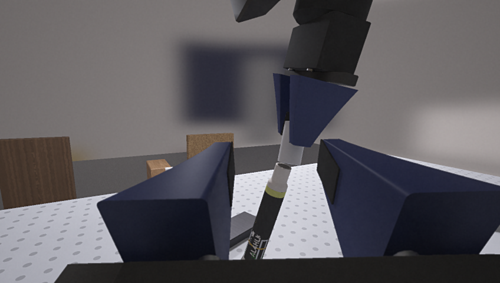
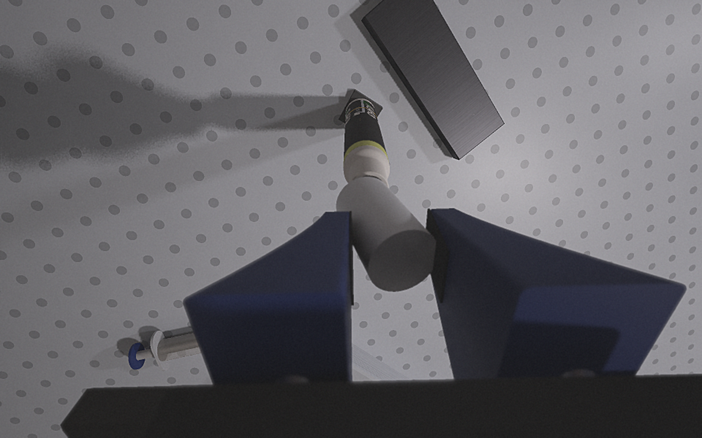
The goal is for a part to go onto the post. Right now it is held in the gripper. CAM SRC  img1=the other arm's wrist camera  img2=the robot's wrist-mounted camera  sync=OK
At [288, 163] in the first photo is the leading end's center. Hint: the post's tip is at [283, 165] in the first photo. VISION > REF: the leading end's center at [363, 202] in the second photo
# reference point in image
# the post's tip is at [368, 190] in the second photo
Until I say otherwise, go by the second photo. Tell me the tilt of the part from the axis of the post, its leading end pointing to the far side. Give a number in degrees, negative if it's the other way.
0
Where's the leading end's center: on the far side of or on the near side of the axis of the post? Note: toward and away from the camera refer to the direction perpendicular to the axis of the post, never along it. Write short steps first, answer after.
The second photo: leading end at [363, 202], post at [368, 190]
The first photo: leading end at [288, 163], post at [283, 165]
Let g be the gap along the axis, d the offset away from the second photo's camera, and s the offset to the right in the second photo
s ≈ -2.1 mm
In the second photo it looks 3.6 mm out along the axis: 0.46 g + 0.89 d + 0.02 s = 3.6
In the first photo it looks 3.3 mm out along the axis: 0.95 g + 0.15 d + 0.26 s = 3.3
Solving: g = 3.7 mm, d = 2.2 mm
Answer: Far side
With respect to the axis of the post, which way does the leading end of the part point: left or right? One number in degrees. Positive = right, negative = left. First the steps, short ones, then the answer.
Leading end at [363, 202]
30 mm back along its center line: [401, 258]
If it were straight, that would be at [367, 264]
The difference has a component of 33.9 px right
At about 4.21 px/mm, that's 33.9 / 4.21 = 8.1 mm
Its back end leans asin(8.1 / 30) = 16° that way, so its leading end points left
Answer: -16
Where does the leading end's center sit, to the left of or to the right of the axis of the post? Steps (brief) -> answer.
Leading end at [363, 202], post at [368, 190]
Gap along the axis ≈ 3.7 mm
Pushed straight on, it lands at [363, 197]
Its miss has a component of 6.5 px left
Scale that way ≈ 3.11 px/mm
Offset = 6.5 / 3.11 = 2.1 mm
Answer: Left
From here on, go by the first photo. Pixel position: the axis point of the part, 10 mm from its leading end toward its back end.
[291, 150]
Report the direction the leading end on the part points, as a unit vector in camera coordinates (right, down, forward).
[-0.18, 0.98, 0.01]
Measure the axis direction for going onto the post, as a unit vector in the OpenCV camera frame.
[-0.27, 0.93, 0.27]
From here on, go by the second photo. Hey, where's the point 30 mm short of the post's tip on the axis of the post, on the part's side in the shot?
[375, 246]
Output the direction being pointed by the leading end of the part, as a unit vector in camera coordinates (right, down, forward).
[-0.27, -0.48, 0.83]
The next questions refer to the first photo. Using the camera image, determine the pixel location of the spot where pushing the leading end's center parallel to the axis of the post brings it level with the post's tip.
[287, 167]
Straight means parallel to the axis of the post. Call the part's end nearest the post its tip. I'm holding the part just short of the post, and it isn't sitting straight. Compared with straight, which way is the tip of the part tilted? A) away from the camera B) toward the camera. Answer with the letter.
B
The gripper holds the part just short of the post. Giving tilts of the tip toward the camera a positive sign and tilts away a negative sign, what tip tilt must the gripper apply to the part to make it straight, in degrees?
-13°
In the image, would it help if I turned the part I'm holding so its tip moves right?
No
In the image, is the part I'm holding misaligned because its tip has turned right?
Yes
